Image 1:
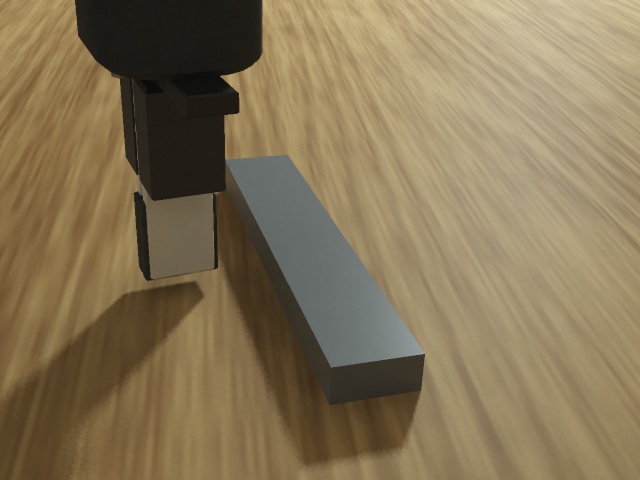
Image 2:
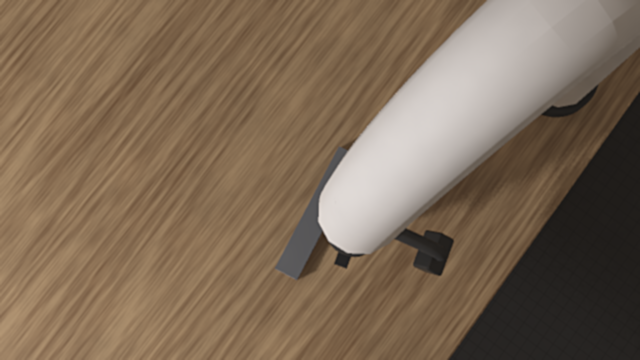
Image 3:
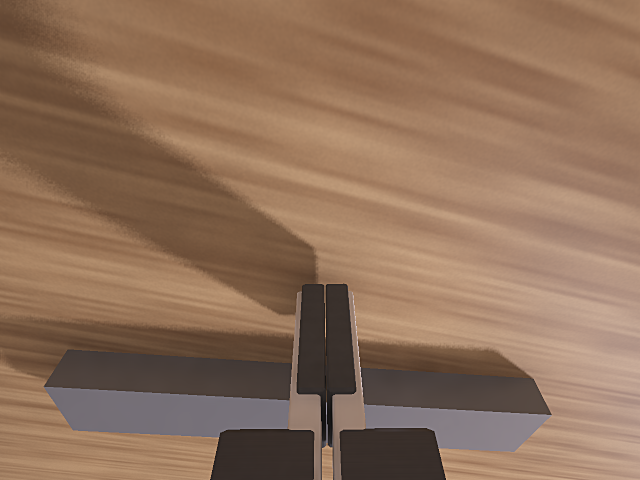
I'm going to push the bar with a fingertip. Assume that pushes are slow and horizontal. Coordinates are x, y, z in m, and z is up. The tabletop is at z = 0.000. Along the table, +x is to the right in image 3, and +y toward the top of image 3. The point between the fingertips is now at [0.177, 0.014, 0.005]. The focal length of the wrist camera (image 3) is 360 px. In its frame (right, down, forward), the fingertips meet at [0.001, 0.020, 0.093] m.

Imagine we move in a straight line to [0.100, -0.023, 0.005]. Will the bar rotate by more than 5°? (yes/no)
yes

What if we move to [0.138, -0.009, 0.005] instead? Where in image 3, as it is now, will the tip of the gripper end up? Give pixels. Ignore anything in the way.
[193, 366]

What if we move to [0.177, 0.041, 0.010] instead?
[326, 248]

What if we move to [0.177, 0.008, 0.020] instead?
[325, 383]
